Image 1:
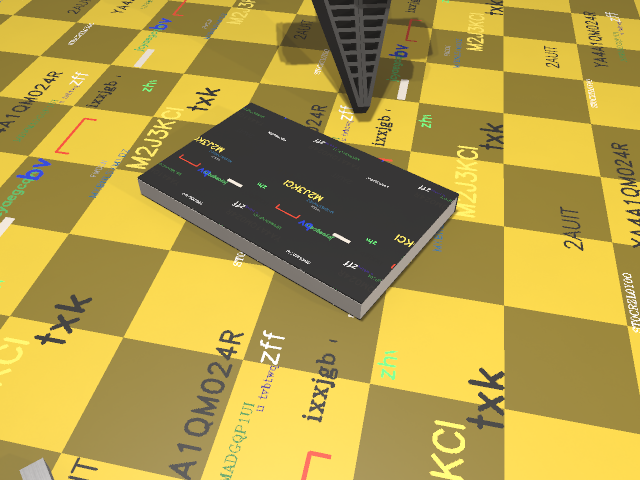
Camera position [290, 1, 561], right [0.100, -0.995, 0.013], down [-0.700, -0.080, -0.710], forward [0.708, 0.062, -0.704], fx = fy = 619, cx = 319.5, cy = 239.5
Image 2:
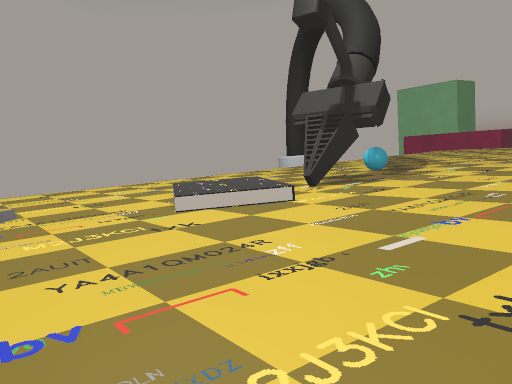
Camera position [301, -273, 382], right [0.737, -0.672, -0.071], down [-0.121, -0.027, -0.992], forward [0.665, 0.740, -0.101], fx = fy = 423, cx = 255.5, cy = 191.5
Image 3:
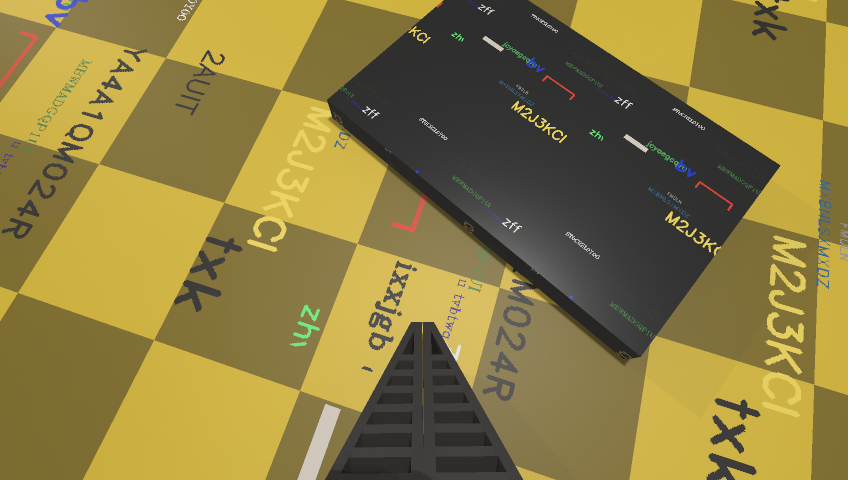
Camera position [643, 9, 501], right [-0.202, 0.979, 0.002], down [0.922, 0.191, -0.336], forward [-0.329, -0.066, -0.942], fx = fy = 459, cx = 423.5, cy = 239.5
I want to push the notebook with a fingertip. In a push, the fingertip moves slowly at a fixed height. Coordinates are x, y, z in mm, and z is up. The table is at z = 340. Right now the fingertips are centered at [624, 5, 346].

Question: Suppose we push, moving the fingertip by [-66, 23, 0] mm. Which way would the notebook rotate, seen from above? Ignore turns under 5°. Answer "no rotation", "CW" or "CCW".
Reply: no rotation
